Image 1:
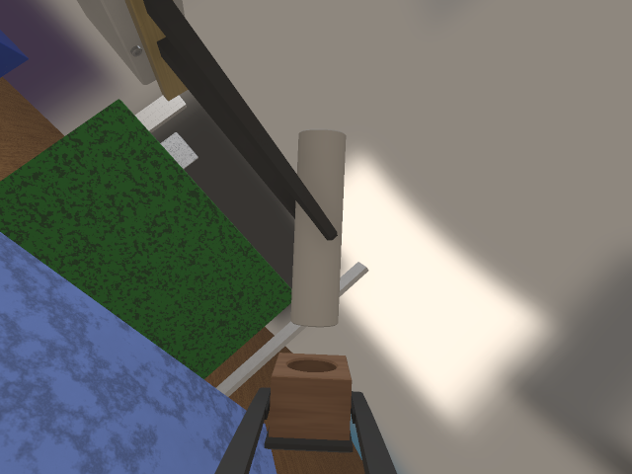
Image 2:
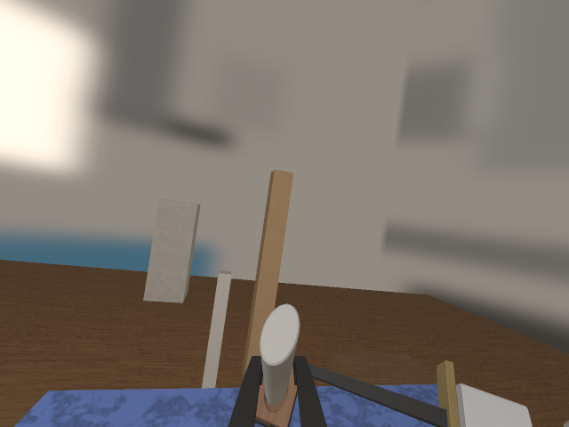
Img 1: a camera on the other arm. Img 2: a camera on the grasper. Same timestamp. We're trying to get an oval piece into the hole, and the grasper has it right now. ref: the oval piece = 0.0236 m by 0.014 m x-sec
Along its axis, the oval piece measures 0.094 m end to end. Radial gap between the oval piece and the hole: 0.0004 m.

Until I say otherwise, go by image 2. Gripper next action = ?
It's lined up and straight, so push it straight in.

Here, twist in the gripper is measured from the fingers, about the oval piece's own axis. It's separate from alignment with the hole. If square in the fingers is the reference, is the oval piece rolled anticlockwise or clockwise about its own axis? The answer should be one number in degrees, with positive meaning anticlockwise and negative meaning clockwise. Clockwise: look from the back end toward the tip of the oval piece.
-19
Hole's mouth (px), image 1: x=312, y=364
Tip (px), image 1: x=314, y=323
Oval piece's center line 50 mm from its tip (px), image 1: x=318, y=222
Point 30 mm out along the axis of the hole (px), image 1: x=314, y=303
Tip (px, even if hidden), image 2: x=277, y=383
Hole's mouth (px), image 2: x=277, y=390
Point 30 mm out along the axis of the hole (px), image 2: x=277, y=380
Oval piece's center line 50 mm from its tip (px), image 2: x=278, y=362
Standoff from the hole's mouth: 20.5 mm
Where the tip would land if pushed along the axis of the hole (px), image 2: x=277, y=389
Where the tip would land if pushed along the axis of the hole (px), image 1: x=312, y=364
